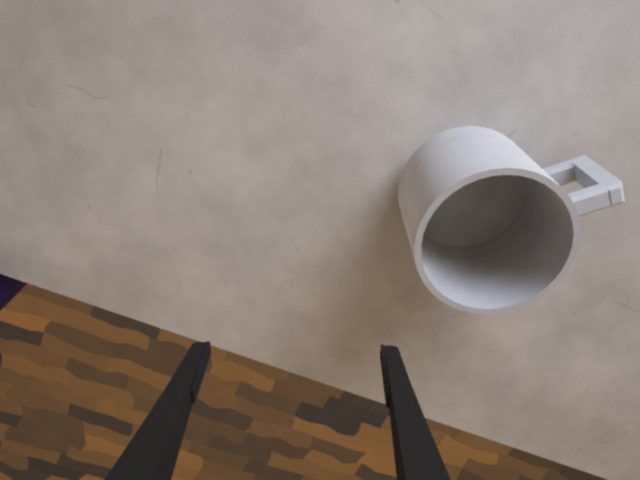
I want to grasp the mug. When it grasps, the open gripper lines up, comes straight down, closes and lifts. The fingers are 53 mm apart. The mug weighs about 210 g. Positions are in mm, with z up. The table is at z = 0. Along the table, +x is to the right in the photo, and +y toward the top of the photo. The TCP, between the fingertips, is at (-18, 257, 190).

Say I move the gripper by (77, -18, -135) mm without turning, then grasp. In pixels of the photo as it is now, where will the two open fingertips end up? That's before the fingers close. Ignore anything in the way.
(403, 224) and (500, 225)

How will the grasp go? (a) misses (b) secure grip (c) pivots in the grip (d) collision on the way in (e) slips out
b
